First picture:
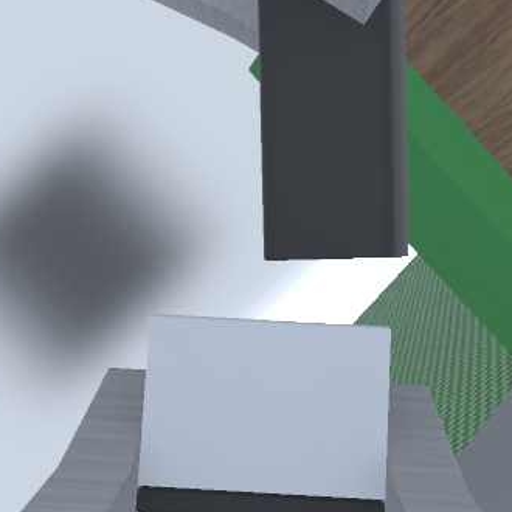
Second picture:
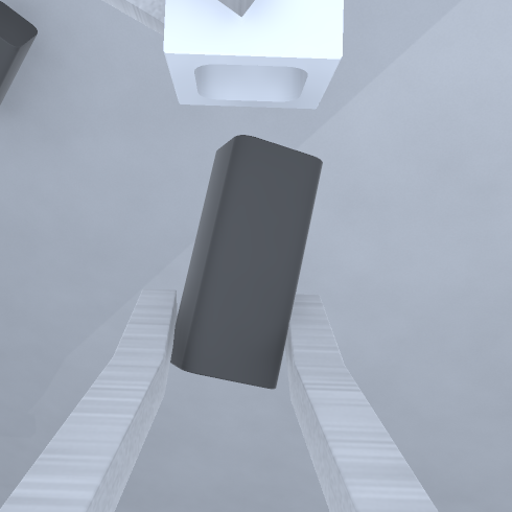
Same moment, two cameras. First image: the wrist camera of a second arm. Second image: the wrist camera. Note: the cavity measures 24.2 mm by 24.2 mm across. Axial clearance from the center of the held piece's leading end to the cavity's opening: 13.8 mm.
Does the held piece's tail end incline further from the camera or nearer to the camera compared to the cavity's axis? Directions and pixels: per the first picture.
nearer

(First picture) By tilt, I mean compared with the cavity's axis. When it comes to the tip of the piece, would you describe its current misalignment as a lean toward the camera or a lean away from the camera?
Away

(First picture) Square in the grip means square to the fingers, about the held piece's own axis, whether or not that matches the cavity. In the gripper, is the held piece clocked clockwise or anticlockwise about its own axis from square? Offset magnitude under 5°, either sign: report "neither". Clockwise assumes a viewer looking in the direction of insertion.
clockwise

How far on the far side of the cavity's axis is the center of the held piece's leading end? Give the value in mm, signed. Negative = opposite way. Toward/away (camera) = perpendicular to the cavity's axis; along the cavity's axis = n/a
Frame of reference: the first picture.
5.5

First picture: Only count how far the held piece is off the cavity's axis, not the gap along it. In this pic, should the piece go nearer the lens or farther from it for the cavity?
Nearer

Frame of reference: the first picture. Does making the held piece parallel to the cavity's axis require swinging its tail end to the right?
yes

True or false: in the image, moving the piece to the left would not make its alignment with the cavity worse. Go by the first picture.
True

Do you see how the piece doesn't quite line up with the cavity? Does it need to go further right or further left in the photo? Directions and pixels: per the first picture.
It needs to go further left.

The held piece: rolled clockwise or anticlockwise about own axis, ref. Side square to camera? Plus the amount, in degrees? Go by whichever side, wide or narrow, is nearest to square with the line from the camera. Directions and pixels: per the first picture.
clockwise, 13°

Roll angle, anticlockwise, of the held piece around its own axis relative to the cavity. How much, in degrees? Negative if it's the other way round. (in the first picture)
-17
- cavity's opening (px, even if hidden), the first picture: (269, 331)
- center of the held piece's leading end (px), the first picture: (338, 258)
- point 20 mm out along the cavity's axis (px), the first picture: (276, 213)
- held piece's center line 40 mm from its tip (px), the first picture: (333, 23)
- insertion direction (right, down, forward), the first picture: [-0.06, 0.99, -0.14]
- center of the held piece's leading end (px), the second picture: (267, 156)
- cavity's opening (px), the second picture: (250, 84)
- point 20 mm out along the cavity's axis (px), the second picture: (247, 172)
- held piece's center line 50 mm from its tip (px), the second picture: (222, 362)
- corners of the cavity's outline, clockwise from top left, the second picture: (192, 63), (311, 67), (297, 102), (199, 99)
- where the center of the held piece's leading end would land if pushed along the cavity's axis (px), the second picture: (269, 100)
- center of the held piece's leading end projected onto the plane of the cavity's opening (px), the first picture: (335, 338)
